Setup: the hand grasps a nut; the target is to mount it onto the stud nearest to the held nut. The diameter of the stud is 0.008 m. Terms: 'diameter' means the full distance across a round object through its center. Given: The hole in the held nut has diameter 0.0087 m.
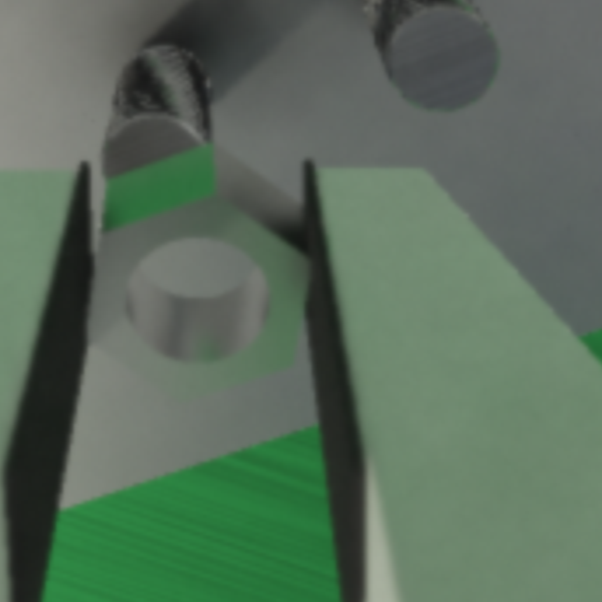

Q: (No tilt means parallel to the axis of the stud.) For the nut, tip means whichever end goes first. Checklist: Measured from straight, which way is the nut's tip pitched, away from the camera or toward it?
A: The tip is pitched 4° toward the camera.
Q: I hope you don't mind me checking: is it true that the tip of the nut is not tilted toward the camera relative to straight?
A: No
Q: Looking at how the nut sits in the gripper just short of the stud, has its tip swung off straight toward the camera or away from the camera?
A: Its tip has swung 4° toward the camera.
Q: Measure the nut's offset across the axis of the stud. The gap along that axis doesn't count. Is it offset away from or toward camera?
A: Away
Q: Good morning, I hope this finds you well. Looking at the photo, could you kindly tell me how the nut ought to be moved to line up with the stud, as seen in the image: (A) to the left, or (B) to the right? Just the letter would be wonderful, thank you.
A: A
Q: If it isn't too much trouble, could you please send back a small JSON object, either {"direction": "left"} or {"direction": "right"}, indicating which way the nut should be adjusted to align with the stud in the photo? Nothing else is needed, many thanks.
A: {"direction": "left"}
